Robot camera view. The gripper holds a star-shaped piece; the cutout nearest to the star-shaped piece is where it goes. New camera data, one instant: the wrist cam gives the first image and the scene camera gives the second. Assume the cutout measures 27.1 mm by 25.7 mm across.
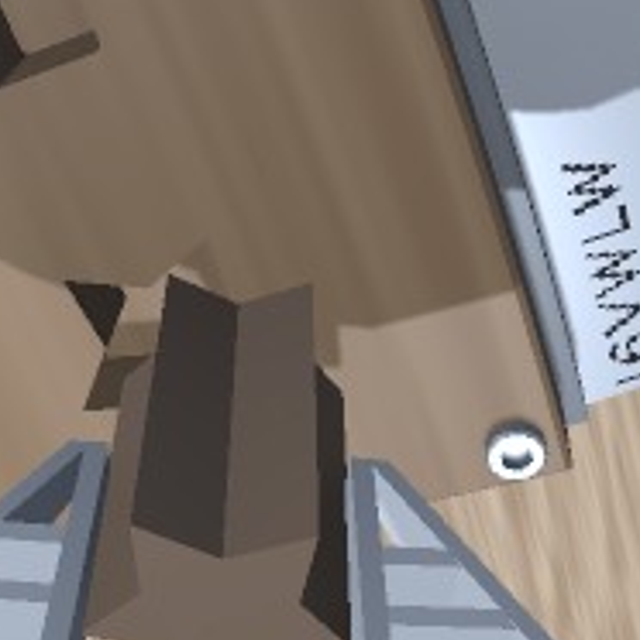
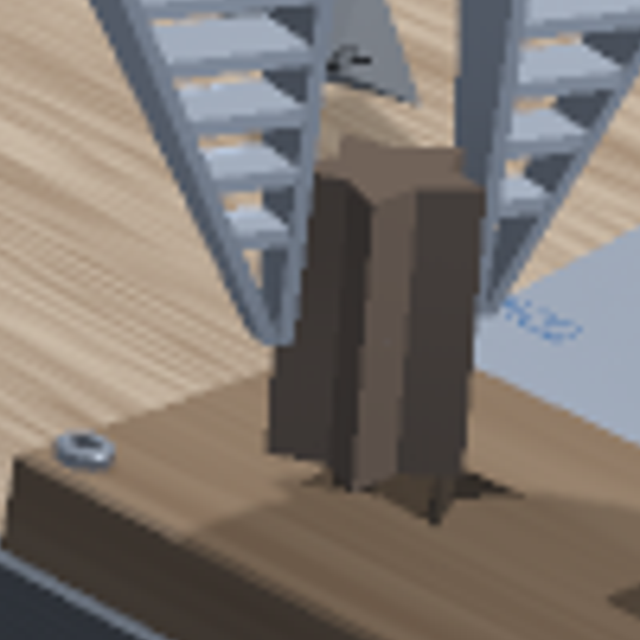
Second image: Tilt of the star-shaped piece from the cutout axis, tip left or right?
Right

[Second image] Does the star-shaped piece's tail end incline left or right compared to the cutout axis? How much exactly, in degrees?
Left, 7°

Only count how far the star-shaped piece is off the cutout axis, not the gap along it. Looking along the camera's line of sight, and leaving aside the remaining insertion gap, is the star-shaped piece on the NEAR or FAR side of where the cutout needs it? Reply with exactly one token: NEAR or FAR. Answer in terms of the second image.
NEAR

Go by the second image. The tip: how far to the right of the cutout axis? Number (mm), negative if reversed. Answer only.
-4.2

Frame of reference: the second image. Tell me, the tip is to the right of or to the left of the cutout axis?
Left

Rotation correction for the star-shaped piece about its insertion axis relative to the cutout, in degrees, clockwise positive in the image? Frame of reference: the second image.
-25

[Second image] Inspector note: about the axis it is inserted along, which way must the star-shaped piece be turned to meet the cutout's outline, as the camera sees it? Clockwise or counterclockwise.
counterclockwise
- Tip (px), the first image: (235, 356)
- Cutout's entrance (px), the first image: (177, 349)
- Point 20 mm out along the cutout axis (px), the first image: (141, 463)
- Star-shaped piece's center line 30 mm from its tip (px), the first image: (221, 573)
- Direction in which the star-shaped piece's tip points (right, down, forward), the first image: [0.04, -0.60, 0.80]
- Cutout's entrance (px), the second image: (402, 472)
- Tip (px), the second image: (369, 452)
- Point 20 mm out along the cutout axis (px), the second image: (434, 315)
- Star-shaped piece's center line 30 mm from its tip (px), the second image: (387, 206)
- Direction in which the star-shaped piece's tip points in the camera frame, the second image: [-0.03, 0.90, 0.44]
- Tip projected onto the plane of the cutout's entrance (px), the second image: (362, 485)
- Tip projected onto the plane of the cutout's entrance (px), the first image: (240, 335)
